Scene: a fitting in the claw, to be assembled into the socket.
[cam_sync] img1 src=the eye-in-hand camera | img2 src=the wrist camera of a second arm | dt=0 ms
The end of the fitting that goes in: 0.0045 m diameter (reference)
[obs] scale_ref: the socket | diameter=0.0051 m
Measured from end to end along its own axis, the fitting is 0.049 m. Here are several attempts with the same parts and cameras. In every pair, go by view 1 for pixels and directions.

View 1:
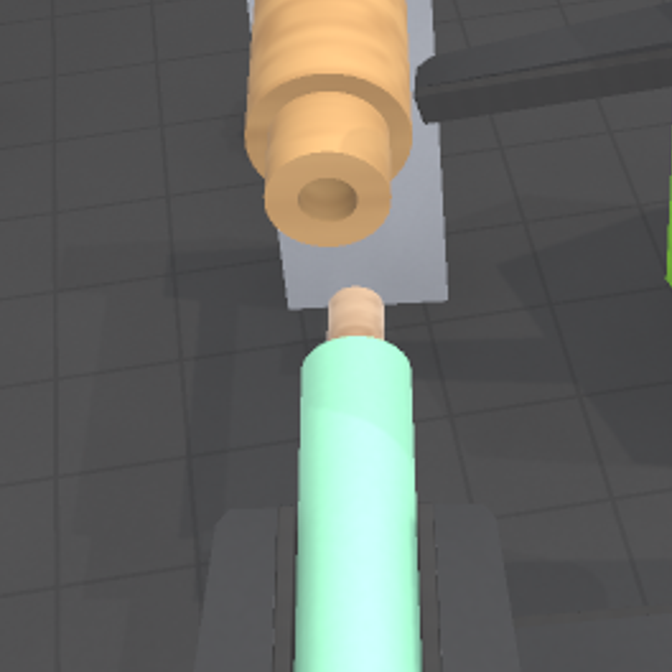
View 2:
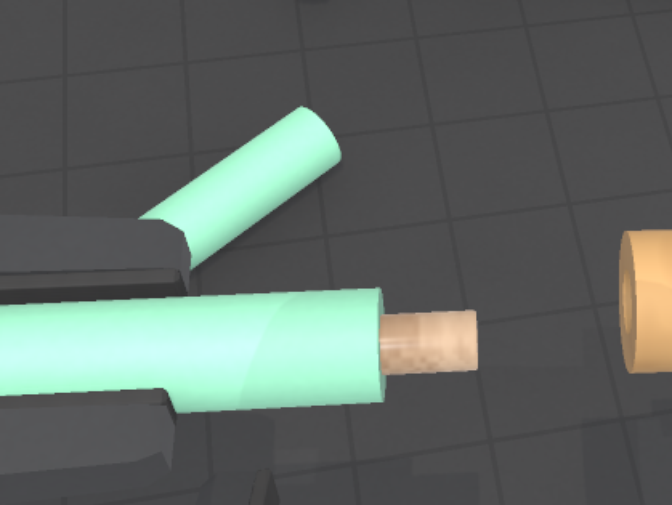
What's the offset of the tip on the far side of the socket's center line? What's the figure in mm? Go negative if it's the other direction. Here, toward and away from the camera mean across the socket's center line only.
0.9
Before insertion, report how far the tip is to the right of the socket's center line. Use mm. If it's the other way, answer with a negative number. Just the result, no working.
2.4
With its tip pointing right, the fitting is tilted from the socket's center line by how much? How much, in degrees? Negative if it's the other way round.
0
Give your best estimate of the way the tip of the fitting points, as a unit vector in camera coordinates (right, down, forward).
[-0.01, -0.65, 0.76]

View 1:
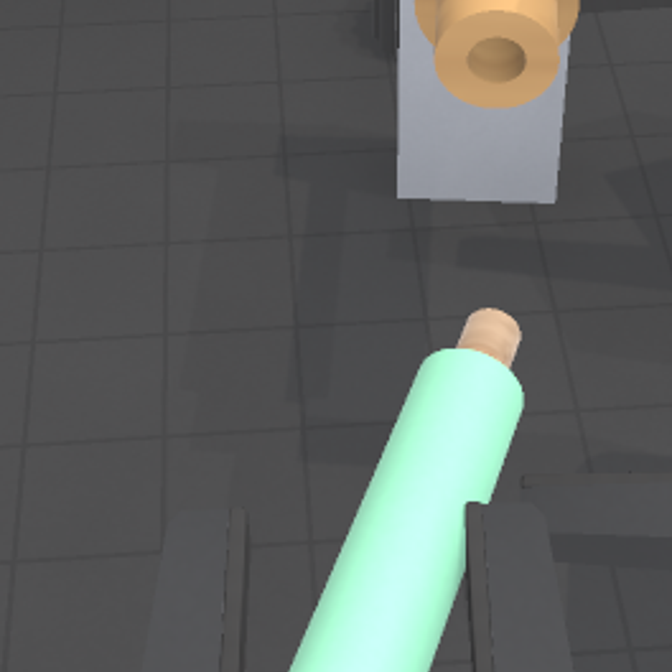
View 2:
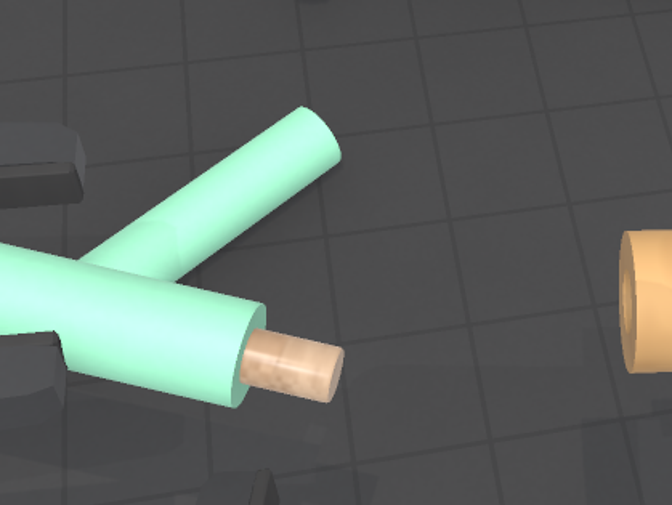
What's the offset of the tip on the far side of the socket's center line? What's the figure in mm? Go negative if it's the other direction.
9.7
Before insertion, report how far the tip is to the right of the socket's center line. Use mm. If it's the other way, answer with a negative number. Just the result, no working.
-0.3
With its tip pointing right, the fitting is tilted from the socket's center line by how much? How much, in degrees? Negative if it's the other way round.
15
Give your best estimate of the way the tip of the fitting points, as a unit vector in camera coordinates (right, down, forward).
[0.32, -0.56, 0.77]
